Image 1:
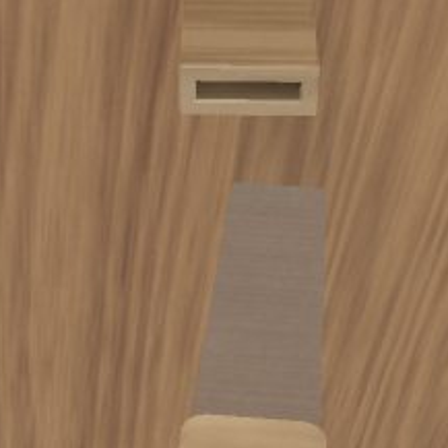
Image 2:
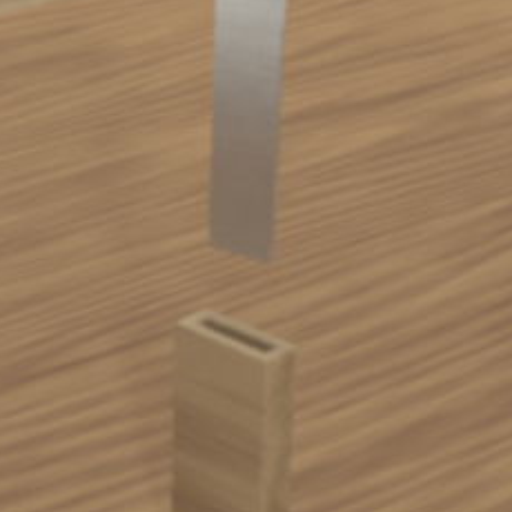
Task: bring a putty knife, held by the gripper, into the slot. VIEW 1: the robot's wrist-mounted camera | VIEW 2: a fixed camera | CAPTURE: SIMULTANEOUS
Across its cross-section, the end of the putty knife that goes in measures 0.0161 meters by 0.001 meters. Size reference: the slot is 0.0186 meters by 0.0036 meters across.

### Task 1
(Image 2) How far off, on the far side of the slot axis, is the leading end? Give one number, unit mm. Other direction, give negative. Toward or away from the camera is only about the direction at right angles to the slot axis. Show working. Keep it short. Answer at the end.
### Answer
Image 2: leading end at [240, 254], slot at [235, 333]
Image 1: leading end at [278, 186], slot at [248, 92]
Let g be the gap along the axis, d the offset away from image 2's camera, and s the offset to the right in image 2
s ≈ 0.4 mm
In image 2 it looks 15.5 mm out along the axis: 0.89 g + 0.46 d = 15.5
In image 1 it looks 15.5 mm out along the axis: 0.5 g - 0.69 d - 0.52 s = 15.5
Solving: g = 21.2 mm, d = -7.4 mm
=> -7.4

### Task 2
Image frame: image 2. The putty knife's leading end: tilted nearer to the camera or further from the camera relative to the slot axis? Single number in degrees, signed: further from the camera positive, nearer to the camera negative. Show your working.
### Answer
If it were straight, the putty knife would be seen about 65° from end-on
It's seen about 73° from end-on
Its back end leans 73 - 65 = 8° further from the camera, so its leading end points nearer to the camera
=> -8

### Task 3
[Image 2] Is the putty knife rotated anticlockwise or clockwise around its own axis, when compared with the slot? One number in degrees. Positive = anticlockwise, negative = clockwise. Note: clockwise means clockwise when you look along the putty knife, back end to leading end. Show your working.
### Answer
Across its leading end, its midline runs from [210, 246] to [270, 263]
Matched to the slot, that would run from [210, 246] to [270, 263]
So it's rolled about 0°
=> 0

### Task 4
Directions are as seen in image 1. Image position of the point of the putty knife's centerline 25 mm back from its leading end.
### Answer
[270, 267]

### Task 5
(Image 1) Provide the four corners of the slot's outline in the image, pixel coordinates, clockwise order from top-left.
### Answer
[196, 82], [301, 83], [299, 101], [196, 100]

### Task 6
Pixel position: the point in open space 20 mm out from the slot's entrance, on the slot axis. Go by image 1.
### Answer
[249, 154]

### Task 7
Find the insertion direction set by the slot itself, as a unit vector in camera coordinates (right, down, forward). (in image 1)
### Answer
[0.02, -0.70, 0.71]

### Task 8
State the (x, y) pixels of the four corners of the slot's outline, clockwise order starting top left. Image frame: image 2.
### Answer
[195, 321], [207, 316], [276, 345], [264, 351]

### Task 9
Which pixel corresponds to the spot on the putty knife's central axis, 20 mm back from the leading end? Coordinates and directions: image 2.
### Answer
[244, 156]

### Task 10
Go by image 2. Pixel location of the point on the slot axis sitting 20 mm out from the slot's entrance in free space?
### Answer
[238, 245]

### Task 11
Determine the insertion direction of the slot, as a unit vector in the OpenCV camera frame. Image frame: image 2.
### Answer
[0.02, 0.91, 0.41]

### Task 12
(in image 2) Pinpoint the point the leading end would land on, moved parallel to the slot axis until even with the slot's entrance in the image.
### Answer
[236, 350]

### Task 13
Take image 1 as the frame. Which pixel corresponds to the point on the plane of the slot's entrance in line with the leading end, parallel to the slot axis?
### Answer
[275, 118]

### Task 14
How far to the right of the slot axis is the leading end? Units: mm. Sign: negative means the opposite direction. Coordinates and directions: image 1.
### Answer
4.7

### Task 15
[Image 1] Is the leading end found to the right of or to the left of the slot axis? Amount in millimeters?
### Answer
4.7 mm right

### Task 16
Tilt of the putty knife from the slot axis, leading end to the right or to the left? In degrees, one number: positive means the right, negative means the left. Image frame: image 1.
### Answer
4

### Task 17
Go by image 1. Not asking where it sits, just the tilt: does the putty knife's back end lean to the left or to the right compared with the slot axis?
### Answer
Left
